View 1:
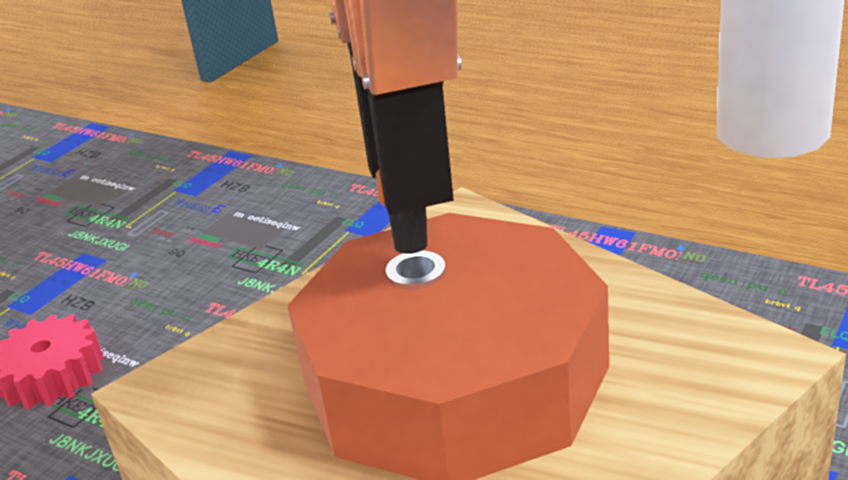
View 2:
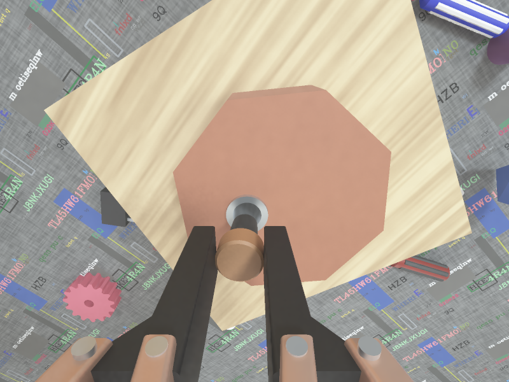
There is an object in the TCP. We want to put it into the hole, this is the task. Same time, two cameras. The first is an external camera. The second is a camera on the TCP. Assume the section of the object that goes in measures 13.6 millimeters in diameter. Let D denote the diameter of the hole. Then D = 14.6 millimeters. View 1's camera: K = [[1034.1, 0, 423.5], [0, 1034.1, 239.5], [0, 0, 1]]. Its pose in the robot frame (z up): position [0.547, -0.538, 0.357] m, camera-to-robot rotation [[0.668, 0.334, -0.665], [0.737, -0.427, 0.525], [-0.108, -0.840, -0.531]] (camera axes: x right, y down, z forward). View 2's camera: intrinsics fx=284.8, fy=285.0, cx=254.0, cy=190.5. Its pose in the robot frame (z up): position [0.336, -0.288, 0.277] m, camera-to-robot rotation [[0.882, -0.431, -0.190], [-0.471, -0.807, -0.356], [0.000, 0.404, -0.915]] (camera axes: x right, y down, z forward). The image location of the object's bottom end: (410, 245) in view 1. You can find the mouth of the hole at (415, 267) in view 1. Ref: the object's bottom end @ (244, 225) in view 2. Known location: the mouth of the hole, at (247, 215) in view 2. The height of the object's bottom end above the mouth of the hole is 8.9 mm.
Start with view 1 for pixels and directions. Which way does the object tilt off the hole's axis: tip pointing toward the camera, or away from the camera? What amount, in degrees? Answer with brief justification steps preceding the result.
If it were straight, the object would be seen about 58° from end-on
It's seen about 61° from end-on
Its rear end leans 61 - 58 = 3° away from the camera, so its tip points toward the camera
So: Toward, 3°
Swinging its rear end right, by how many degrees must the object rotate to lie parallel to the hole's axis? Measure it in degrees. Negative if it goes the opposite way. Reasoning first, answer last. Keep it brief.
Tip at (410, 245)
10 mm back along its center line: (408, 221)
If it were straight, that would be at (407, 221)
The difference has a component of 0.8 px right
At about 2.83 px/mm, that's 0.8 / 2.83 = 0.3 mm
Its rear end leans asin(0.3 / 10) = 2° that way, so its tip points left
So: -2
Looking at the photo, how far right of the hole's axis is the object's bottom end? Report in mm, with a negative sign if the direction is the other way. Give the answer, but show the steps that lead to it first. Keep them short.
Tip at (410, 245), hole at (415, 267)
Gap along the axis ≈ 8.9 mm
Pushed straight in, it lands at (413, 266)
Its miss has a component of 1.4 px left
Scale that way ≈ 2.76 px/mm
Offset = 1.4 / 2.76 = 0.5 mm
So: -0.5
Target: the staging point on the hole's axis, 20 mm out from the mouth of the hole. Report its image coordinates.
(408, 220)
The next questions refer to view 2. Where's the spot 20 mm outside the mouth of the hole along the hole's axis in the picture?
(246, 237)
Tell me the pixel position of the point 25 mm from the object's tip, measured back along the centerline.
(240, 255)
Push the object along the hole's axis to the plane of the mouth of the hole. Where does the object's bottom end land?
(245, 216)
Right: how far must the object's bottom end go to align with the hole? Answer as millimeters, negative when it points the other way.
0.8
